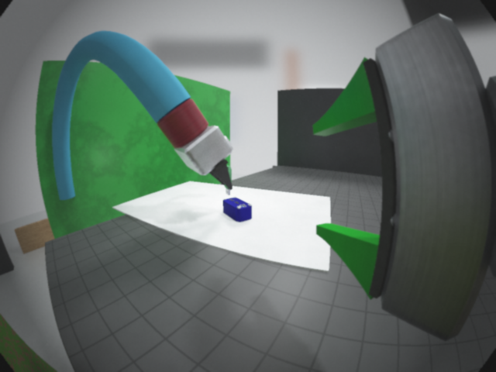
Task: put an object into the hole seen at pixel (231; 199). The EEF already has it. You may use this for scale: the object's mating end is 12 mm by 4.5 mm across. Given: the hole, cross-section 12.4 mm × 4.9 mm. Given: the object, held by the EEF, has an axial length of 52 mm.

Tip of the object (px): (227,194)
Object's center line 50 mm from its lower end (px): (228,167)
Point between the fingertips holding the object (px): (228,187)
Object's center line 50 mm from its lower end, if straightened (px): (227,166)
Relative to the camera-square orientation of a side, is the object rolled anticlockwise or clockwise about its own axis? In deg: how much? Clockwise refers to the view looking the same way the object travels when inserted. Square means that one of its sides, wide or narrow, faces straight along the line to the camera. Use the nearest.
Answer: Hard to tell from this view: probably between 10.0 deg clockwise and 59.0 deg anticlockwise. I'd look again from closer, or from another side.
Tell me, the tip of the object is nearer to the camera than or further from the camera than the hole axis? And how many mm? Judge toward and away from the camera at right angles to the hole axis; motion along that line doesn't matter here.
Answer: Hard to tell from this view: probably between 12 mm nearer and 13 mm further. A closer look or another angle would help.
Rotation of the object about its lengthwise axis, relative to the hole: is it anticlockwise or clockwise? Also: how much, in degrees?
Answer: Hard to tell from this view: somewhere between 39.0 deg clockwise and 31.0 deg anticlockwise. I'd look again from closer, or from another side.
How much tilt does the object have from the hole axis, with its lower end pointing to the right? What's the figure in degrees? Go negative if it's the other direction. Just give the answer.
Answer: -1.3
